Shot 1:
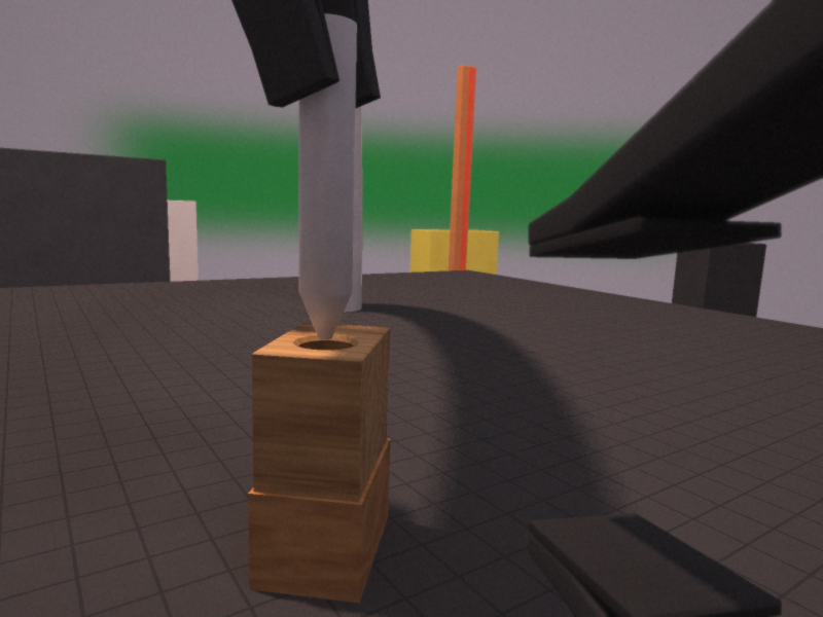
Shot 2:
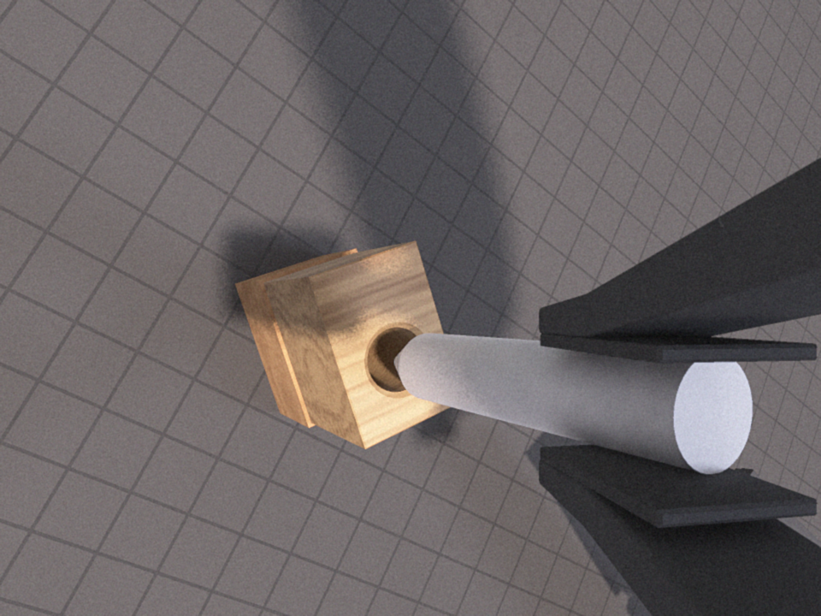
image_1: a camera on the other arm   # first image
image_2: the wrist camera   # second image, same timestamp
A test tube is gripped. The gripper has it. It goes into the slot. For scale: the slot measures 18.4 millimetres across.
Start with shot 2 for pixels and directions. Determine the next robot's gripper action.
It's lined up and straight, so push it straight in.
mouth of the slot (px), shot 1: (326,342)
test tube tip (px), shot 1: (325,338)
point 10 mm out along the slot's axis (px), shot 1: (326,312)
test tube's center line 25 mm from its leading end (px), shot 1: (325,262)
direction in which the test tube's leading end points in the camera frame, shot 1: [-0.03, 0.98, 0.17]
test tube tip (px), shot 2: (401,361)
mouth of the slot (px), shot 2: (399,360)
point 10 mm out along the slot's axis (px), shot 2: (416,362)
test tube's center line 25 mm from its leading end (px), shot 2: (448,369)
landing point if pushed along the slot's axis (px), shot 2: (398,361)
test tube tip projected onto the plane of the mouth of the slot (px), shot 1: (325,342)
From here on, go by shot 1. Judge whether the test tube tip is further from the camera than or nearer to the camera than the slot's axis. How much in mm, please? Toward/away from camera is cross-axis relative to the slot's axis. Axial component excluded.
0.2 mm nearer
